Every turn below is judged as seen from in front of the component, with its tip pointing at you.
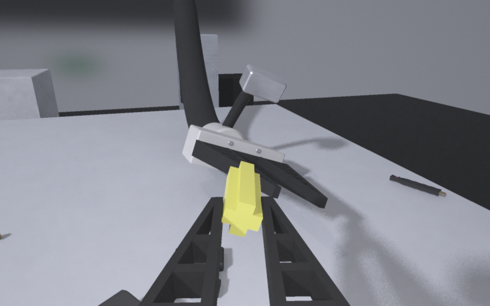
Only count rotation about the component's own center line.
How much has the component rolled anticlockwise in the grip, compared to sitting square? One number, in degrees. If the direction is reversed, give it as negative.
17
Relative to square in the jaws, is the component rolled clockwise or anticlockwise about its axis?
Anticlockwise
